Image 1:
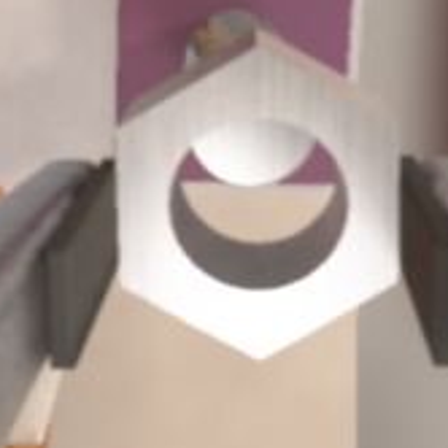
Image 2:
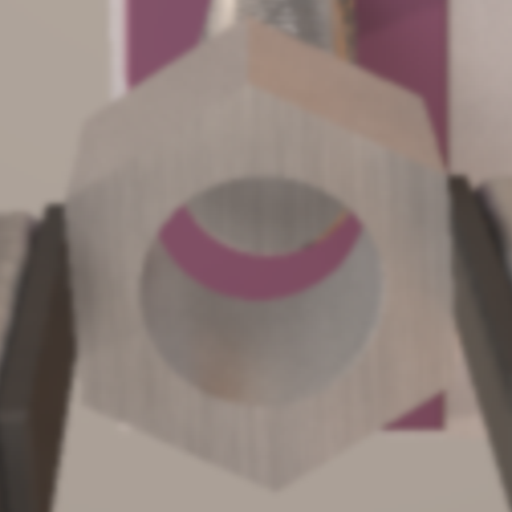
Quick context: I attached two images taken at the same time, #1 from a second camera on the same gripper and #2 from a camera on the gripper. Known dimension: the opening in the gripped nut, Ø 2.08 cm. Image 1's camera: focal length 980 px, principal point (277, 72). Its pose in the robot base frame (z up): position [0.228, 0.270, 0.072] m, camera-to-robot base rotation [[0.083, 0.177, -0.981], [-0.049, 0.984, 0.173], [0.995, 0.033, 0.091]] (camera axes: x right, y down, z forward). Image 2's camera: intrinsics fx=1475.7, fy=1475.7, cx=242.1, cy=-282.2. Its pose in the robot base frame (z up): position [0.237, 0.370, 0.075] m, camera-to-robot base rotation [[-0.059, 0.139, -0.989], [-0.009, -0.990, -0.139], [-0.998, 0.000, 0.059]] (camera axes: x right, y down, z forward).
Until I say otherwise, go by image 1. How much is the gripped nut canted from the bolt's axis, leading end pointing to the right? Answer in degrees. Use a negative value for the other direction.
3.7
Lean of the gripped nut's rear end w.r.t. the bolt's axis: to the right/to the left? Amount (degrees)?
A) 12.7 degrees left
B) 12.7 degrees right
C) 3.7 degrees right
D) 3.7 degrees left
D
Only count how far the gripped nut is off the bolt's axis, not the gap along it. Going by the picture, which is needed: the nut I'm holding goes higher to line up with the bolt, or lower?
higher
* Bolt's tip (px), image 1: (252, 123)
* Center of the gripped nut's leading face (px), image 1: (258, 166)
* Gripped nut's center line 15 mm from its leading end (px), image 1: (258, 201)
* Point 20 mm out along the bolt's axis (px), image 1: (262, 160)
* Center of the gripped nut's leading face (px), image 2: (259, 199)
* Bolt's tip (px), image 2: (266, 171)
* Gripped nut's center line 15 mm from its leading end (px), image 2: (262, 280)
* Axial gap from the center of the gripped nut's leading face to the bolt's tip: 12.3 mm
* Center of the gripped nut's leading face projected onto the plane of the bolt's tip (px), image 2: (264, 144)
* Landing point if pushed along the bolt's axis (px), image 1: (253, 143)
